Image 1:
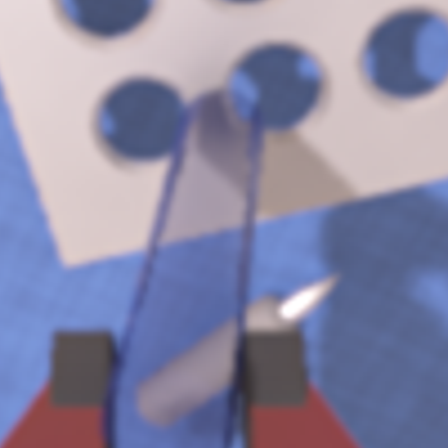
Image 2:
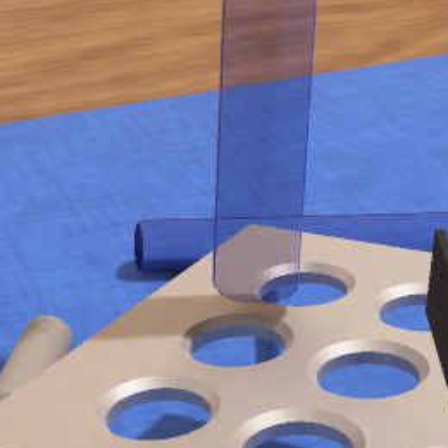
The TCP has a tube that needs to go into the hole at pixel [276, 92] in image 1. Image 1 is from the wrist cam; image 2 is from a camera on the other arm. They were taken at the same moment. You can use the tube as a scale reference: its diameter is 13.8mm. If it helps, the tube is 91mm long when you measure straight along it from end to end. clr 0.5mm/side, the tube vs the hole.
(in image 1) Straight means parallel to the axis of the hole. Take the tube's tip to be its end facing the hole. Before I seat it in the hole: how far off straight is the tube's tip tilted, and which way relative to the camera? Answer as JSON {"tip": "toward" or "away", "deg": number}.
{"tip": "away", "deg": 4}

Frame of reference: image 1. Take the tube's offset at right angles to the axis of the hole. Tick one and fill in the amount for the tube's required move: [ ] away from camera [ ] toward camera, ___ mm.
Toward camera, 3 mm

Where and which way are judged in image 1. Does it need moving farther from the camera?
No.

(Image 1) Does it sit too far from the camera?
Yes.

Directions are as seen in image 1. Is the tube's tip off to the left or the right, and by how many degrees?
The right, 5°

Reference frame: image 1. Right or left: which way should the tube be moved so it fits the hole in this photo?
right

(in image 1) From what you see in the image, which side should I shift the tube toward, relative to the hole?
The right

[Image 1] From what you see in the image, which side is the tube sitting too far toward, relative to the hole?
The left
